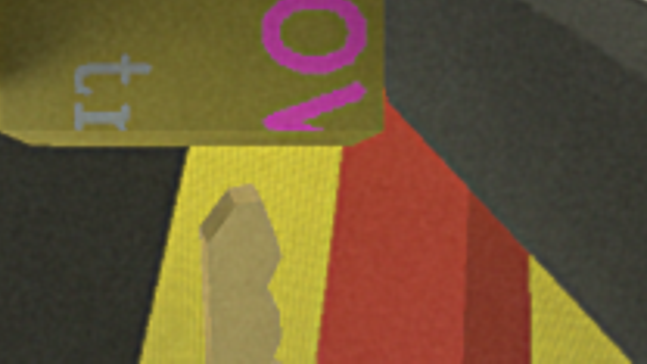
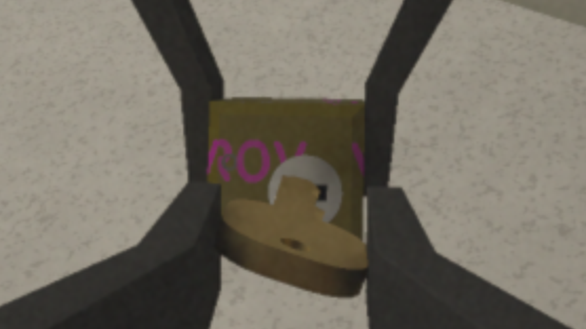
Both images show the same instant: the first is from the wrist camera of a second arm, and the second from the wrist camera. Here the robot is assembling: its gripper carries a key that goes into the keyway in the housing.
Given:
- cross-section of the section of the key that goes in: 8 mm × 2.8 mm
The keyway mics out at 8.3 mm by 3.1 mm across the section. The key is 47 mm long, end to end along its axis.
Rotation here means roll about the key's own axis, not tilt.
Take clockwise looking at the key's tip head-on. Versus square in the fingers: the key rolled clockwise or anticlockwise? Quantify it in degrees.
anticlockwise, 16.9 degrees

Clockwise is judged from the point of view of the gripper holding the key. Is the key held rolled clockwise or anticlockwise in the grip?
clockwise

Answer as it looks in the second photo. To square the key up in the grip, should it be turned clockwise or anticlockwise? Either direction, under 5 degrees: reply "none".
anticlockwise

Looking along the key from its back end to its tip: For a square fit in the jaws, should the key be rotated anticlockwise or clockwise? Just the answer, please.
anticlockwise
